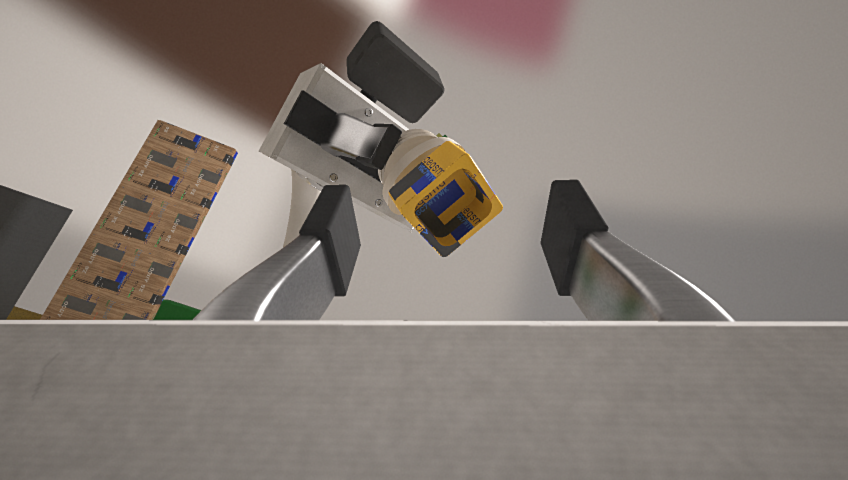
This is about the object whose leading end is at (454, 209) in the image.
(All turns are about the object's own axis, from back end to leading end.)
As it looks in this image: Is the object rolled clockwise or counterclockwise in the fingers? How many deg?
clockwise, 15.1 degrees
